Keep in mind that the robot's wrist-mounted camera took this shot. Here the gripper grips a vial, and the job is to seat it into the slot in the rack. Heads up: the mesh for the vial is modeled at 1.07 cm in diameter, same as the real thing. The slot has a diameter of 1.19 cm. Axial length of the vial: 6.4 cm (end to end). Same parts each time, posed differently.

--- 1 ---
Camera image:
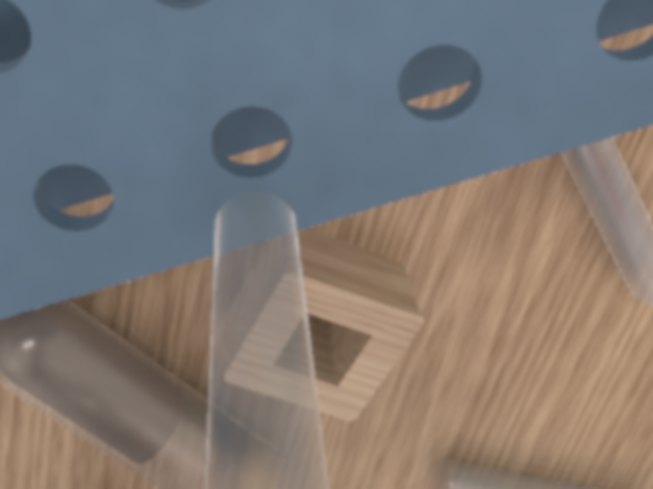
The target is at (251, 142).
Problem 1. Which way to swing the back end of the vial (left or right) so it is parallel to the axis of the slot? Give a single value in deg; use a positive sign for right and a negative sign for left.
1
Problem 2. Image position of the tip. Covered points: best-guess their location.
(255, 221)
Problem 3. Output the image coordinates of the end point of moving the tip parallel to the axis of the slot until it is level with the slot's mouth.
(252, 174)

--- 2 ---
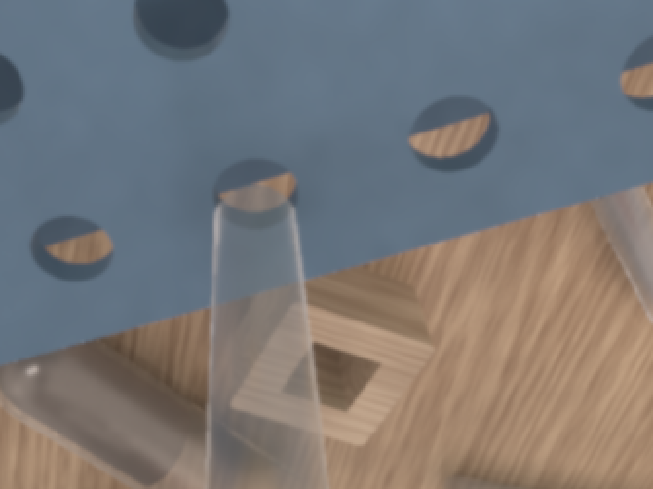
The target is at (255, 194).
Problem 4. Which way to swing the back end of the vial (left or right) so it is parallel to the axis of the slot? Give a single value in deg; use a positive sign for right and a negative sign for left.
0
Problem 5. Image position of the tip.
(255, 215)
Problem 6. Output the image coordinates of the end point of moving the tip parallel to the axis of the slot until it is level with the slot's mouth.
(254, 194)

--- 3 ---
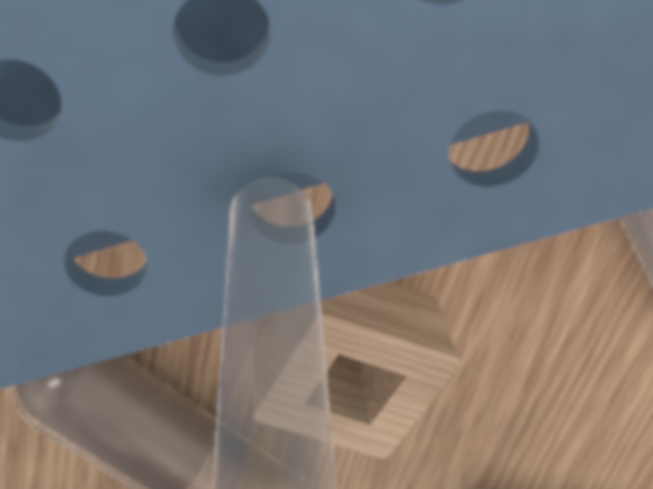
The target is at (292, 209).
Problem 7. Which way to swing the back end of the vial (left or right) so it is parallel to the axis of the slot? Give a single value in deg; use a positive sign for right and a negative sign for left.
2
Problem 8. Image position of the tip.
(271, 207)
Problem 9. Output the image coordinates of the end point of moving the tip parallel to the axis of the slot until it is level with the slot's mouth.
(270, 194)

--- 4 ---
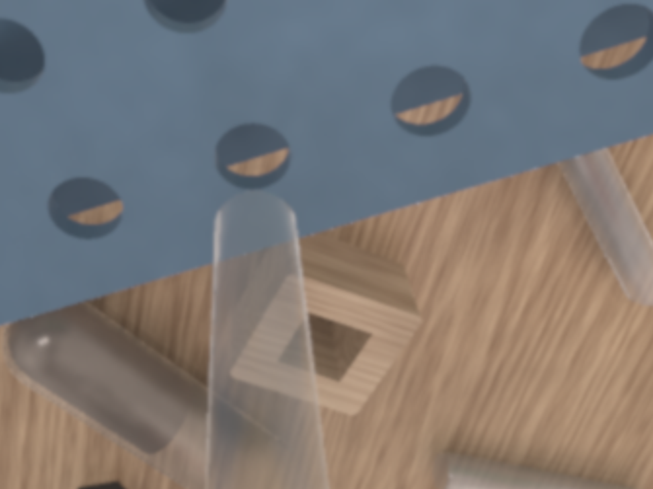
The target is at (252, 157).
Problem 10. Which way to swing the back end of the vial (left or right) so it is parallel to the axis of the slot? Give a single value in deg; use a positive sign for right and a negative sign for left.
0
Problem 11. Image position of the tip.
(255, 221)
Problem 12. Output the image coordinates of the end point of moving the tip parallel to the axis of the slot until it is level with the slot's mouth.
(252, 157)

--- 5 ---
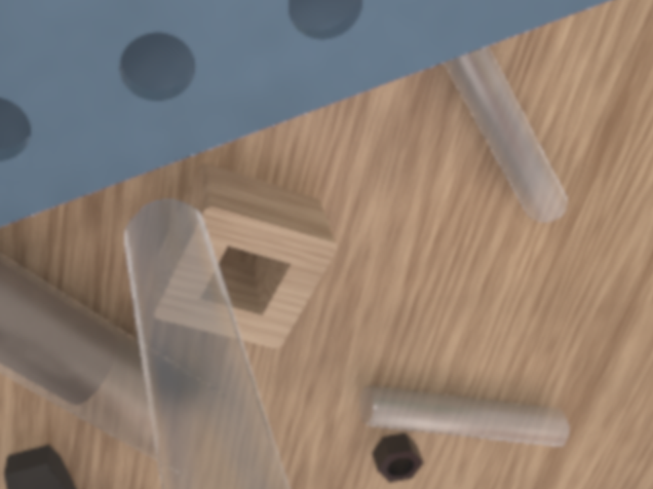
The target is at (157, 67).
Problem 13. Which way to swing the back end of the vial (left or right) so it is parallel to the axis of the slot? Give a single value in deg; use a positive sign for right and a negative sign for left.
-7
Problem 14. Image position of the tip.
(164, 230)
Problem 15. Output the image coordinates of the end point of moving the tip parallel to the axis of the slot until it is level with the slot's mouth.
(161, 135)

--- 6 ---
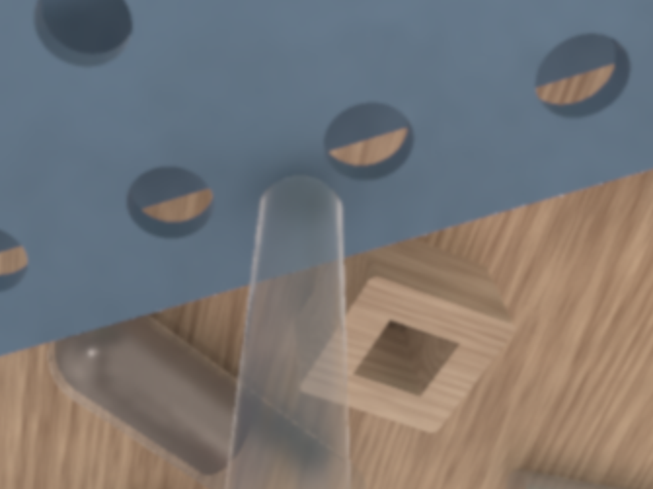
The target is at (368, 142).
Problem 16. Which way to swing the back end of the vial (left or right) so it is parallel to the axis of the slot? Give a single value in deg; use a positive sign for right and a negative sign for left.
7
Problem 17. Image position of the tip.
(301, 205)
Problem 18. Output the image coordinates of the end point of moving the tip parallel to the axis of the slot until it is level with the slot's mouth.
(299, 192)

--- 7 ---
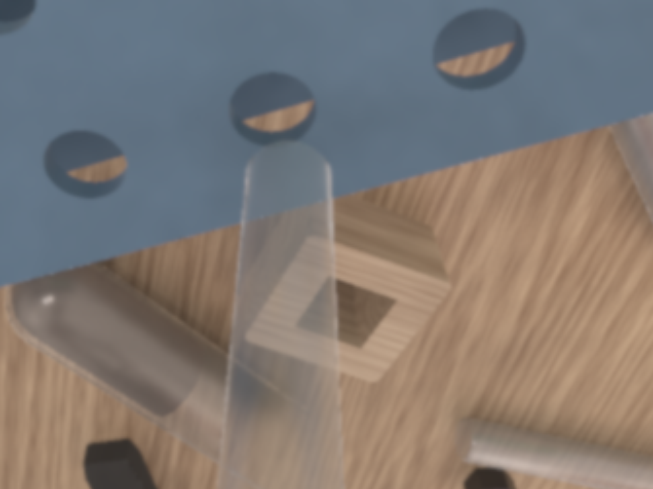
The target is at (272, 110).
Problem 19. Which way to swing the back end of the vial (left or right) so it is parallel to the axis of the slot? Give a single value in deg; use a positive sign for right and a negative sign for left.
3
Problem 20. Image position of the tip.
(288, 169)
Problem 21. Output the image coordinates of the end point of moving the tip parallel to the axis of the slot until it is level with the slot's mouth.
(286, 133)

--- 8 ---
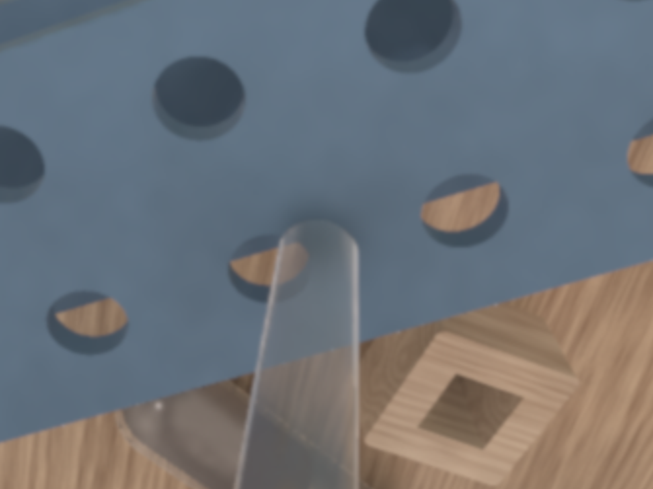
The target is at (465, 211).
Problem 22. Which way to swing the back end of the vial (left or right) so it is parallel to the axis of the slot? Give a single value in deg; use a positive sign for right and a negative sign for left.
7
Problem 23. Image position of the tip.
(318, 251)
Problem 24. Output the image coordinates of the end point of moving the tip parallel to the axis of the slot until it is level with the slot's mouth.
(316, 240)
